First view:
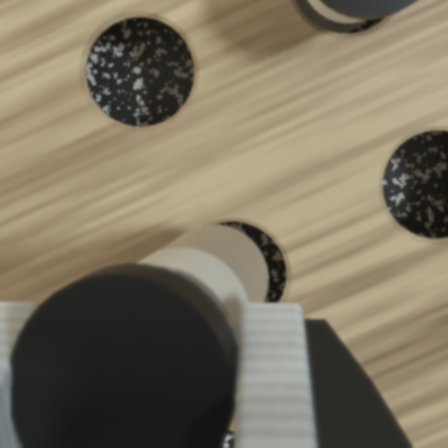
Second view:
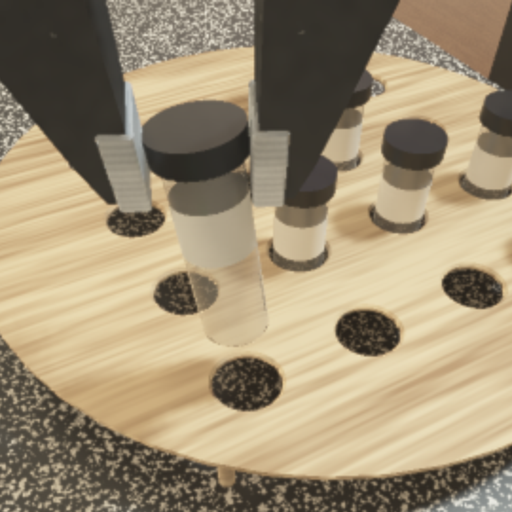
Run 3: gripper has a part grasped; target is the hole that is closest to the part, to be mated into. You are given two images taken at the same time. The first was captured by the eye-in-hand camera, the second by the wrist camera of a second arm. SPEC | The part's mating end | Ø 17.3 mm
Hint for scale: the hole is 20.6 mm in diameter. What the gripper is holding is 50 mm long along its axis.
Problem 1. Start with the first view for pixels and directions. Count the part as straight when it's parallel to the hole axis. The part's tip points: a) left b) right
b
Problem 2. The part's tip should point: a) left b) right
a
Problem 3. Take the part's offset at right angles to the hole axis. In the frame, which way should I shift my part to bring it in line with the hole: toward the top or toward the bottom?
bottom
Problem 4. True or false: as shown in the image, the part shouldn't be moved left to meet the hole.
True
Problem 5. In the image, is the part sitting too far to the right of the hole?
No
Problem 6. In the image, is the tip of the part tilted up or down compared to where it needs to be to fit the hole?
down
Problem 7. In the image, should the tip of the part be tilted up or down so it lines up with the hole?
up
